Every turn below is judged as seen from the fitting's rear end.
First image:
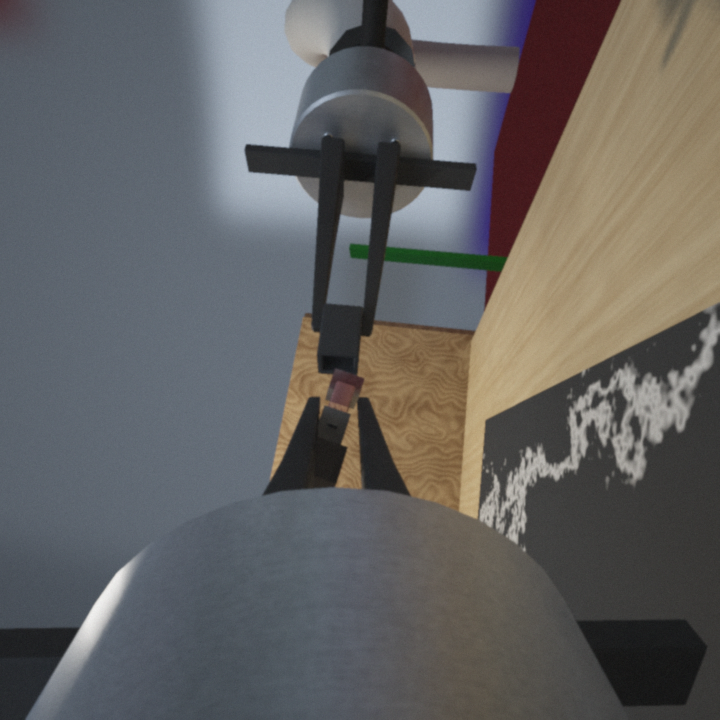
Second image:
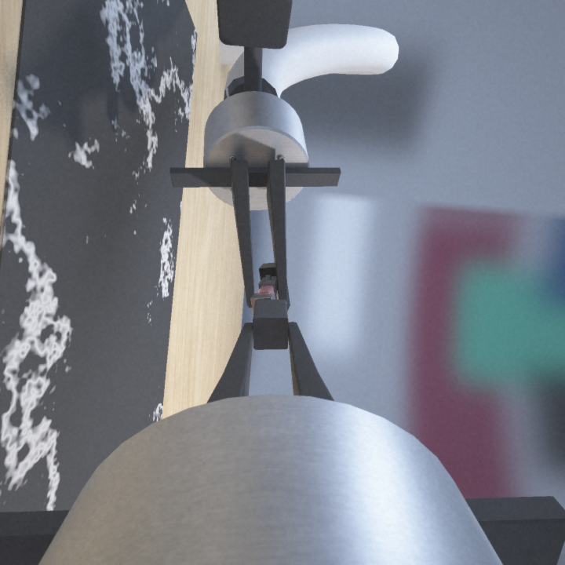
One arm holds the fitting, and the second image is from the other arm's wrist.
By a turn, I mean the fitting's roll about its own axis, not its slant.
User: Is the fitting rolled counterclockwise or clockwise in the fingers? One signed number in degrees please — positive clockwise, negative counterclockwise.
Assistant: 7.4
